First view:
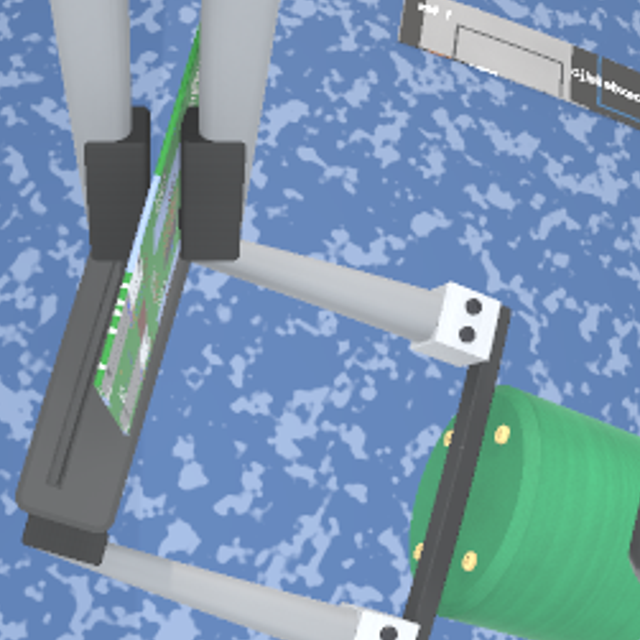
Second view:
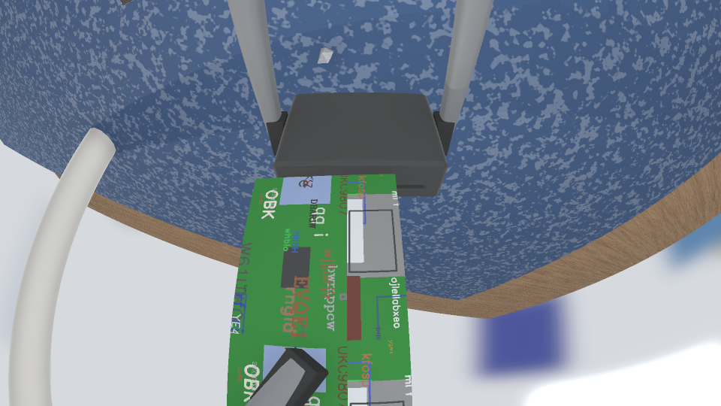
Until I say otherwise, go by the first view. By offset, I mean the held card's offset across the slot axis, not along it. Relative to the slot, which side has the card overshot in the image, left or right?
Right
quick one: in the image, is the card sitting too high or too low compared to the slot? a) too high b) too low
a
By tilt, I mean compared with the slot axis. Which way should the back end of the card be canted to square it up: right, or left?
It should be canted right.
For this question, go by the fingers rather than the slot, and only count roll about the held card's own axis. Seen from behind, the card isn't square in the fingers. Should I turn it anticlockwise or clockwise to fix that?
anticlockwise
